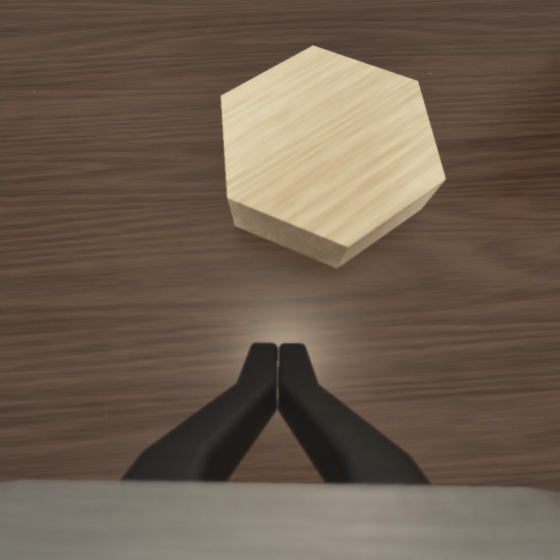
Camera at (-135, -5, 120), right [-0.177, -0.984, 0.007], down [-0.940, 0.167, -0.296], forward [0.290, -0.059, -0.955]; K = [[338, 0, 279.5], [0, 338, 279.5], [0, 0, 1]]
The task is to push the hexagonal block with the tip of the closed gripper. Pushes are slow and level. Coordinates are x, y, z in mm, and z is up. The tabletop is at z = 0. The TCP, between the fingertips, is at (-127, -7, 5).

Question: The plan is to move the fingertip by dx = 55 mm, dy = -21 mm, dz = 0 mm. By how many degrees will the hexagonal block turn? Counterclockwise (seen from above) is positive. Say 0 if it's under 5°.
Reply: 0

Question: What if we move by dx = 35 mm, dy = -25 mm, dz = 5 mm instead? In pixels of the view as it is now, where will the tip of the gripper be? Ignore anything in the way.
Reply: (330, 243)
